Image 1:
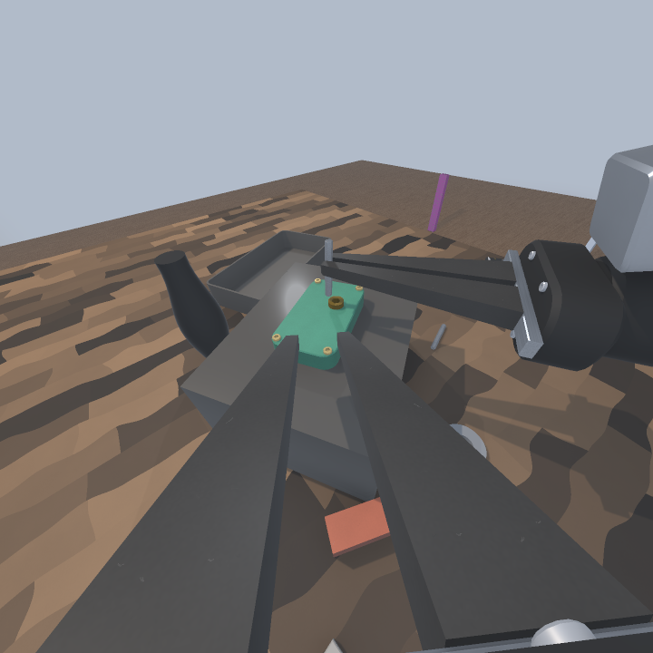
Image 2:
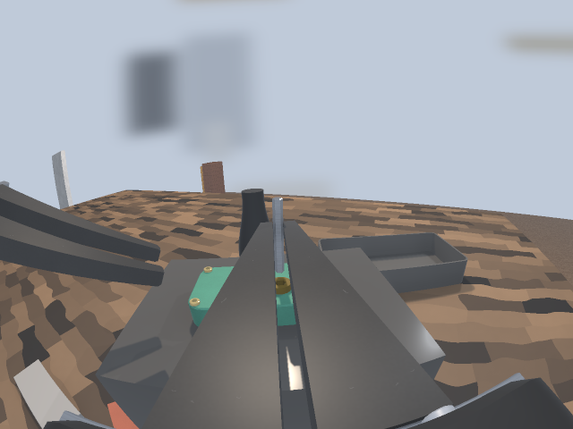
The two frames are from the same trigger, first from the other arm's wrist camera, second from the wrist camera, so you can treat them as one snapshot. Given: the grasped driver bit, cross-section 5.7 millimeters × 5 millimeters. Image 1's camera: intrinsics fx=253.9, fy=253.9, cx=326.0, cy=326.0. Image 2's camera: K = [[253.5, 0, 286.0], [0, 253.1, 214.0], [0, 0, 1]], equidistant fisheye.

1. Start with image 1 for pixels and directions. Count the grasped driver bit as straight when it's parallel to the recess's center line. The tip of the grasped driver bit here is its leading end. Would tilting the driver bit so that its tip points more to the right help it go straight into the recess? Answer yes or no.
yes

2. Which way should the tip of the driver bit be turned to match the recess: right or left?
Right

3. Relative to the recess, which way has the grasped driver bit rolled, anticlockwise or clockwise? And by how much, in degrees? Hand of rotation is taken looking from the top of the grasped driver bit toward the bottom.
Unclear from this view: somewhere between 26° clockwise and 8° anticlockwise. A closer look or another angle would help.

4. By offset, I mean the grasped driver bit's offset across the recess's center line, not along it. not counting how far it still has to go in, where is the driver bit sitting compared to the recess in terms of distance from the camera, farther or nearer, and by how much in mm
farther, 2.7 mm

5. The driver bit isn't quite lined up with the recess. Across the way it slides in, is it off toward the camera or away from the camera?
away
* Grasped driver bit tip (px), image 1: (328, 294)
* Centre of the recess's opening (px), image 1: (335, 300)
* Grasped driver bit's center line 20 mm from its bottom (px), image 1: (328, 273)
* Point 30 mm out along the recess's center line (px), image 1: (334, 267)
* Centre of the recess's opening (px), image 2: (280, 282)
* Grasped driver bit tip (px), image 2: (279, 271)
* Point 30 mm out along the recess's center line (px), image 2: (276, 235)
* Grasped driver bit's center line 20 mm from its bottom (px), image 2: (278, 241)
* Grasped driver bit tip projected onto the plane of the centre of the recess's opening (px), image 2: (280, 276)
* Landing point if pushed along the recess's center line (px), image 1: (328, 298)
